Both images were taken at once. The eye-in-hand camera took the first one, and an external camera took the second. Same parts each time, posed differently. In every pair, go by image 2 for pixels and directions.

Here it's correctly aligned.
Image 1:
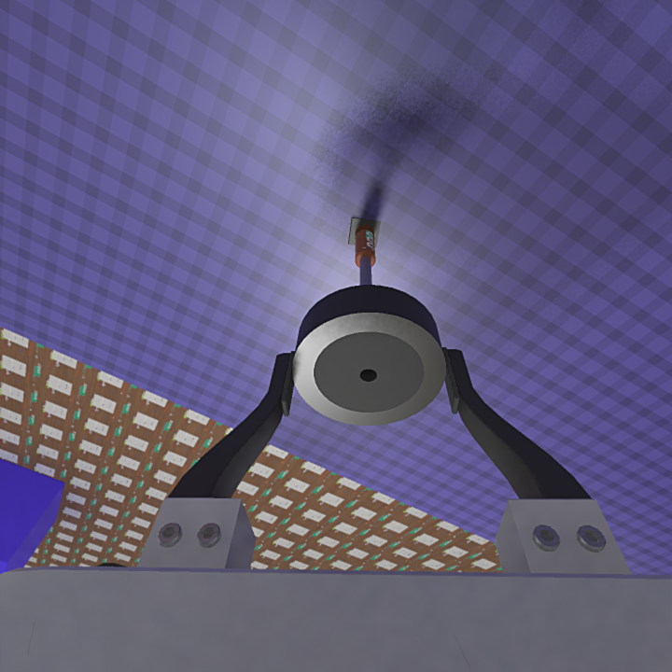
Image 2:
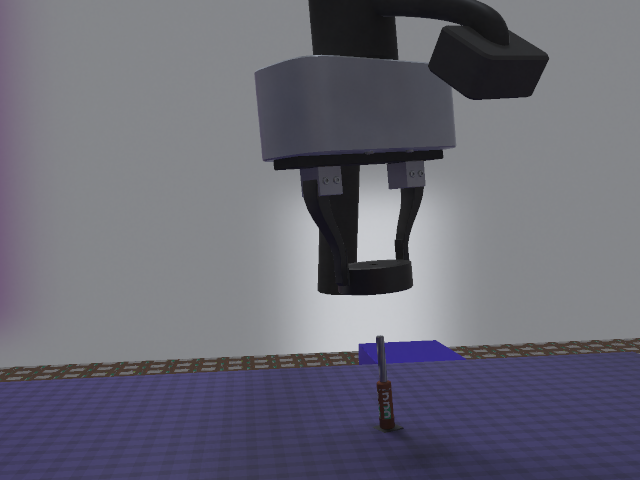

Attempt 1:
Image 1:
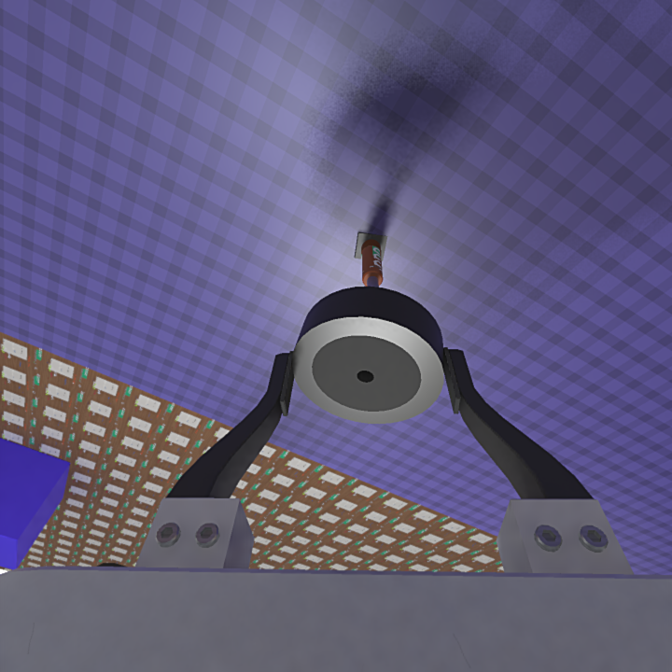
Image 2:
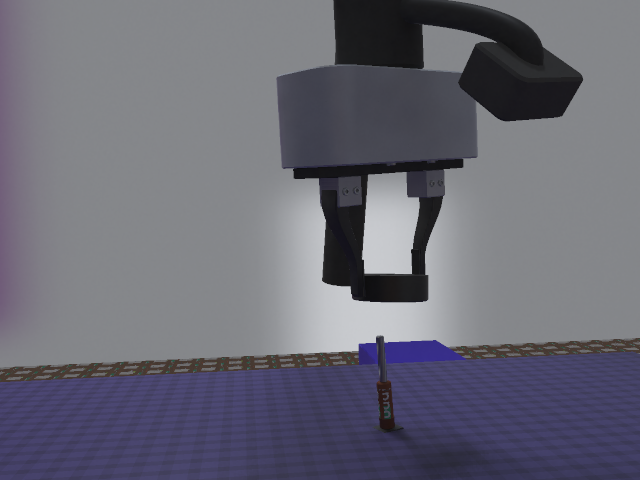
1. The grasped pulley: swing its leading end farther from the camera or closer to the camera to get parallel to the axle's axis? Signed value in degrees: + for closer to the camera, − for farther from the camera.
-6
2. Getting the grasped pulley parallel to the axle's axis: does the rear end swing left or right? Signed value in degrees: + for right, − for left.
-5
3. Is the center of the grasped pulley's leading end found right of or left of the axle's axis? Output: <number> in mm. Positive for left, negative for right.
-8.1
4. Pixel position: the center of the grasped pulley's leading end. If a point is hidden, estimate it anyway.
(389, 299)

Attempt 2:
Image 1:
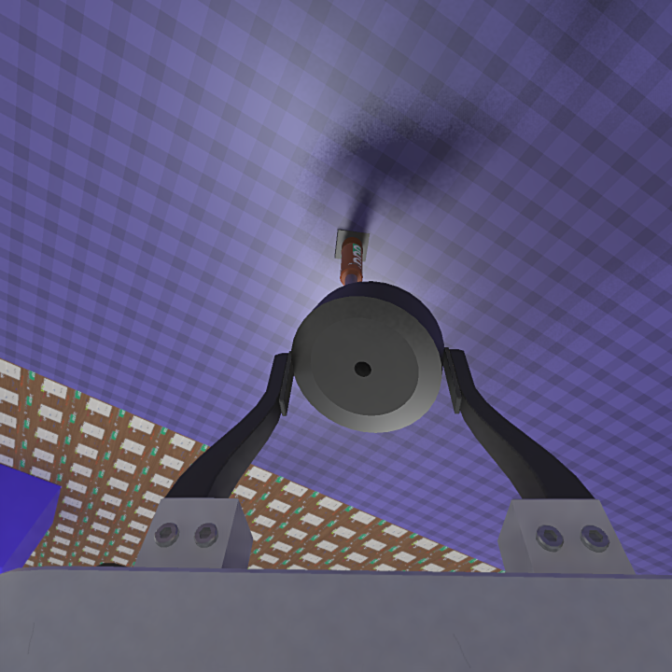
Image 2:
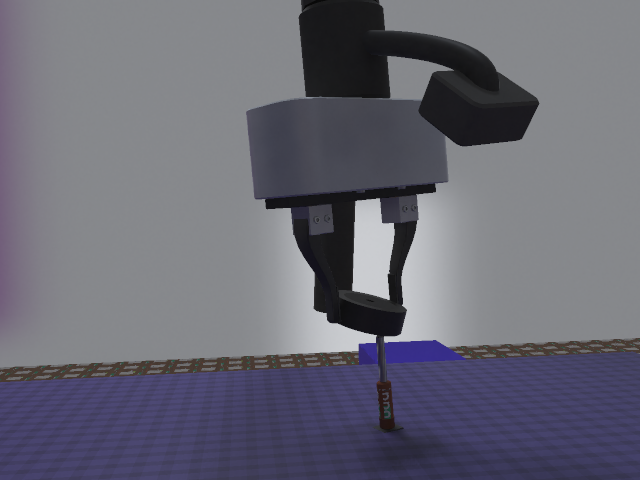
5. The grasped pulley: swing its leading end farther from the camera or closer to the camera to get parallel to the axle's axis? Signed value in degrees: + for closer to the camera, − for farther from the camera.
1
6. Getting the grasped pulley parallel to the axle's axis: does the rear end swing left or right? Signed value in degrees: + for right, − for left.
-19
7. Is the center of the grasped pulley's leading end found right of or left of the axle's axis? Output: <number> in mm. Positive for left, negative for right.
9.0
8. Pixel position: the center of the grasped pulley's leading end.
(364, 324)
